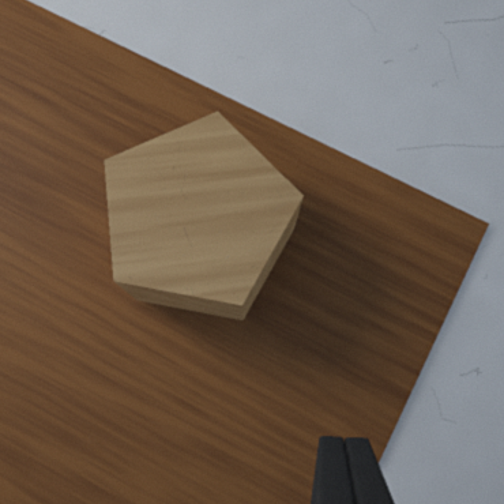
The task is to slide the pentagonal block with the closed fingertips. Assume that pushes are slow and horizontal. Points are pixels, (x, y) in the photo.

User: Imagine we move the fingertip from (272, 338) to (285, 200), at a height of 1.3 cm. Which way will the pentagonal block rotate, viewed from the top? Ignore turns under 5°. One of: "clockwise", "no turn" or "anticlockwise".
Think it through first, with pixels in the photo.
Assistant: In the photo, it goes mostly up.
The center of mass is at (200, 225). Projected to the push's height, it's at (202, 229).
The push's line passes right of the center of mass.
Pushing up, right of the center of mass, turns it counterclockwise.
Answer: anticlockwise
